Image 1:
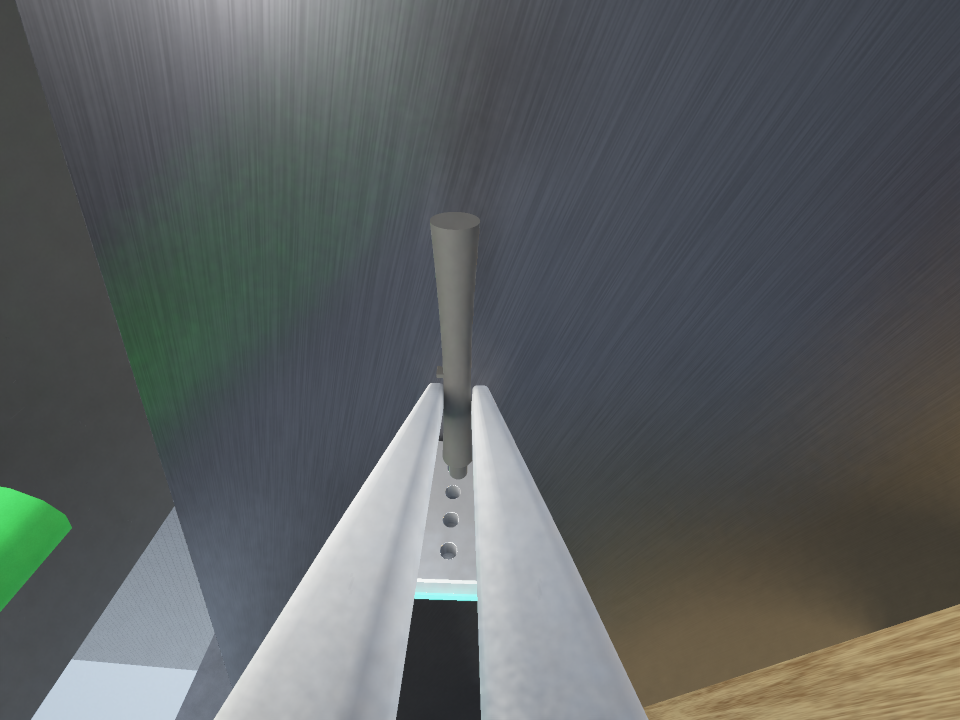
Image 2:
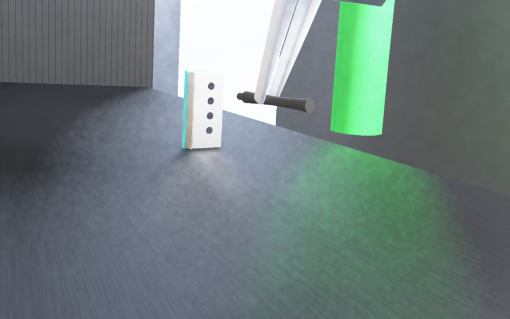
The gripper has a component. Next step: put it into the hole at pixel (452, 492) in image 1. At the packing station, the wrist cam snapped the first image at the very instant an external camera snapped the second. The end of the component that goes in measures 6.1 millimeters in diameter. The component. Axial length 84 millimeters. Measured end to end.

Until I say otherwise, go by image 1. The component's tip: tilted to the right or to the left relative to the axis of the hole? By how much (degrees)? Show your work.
Tip at [458, 472]
50 mm back along its center line: [456, 355]
If it were straight, that would be at [463, 355]
The difference has a component of 6.7 px to the left
At about 3.96 px/mm, that's 6.7 / 3.96 = 1.7 mm
Its rear end leans asin(1.7 / 50) = 2° that way, so its tip points to the right
Final answer: 2 deg right
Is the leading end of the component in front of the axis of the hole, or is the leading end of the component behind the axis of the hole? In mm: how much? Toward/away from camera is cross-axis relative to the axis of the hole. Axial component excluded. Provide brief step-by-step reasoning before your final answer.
Image 1: tip at [458, 472], hole at [452, 492]
Image 2: tip at [239, 96], hole at [210, 115]
Let g be the gap along the axis, d the offset away from image 1's camera, and s the offset to the right in image 1
s ≈ 1.8 mm
In image 1 it looks 6.4 mm out along the axis: 0.52 g + 0.85 d - 0.01 s = 6.4
In image 2 it looks -20.6 mm across the axis (down is positive): 0.98 d + 0.2 s = -20.6
Solving: g = 47.3 mm, d = -21.4 mm
Final answer: 21.4 mm in front
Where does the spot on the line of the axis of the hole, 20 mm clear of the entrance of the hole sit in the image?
[453, 465]
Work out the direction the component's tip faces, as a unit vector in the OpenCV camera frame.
[-0.03, 0.77, 0.63]
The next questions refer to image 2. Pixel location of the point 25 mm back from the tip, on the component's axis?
[258, 98]
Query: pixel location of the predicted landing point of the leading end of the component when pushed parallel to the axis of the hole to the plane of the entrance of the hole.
[208, 91]
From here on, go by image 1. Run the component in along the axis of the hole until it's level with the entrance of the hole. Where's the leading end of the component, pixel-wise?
[455, 538]
